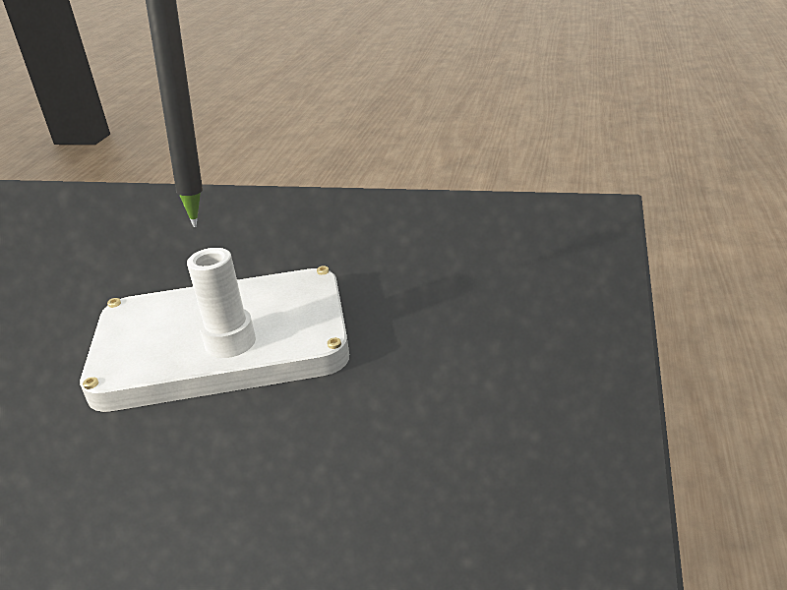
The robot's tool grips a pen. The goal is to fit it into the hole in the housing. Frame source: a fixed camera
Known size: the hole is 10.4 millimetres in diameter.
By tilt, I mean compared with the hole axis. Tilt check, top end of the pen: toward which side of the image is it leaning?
Right

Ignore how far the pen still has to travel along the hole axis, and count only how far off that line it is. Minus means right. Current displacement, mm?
2.0 mm

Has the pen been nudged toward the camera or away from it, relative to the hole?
Toward it
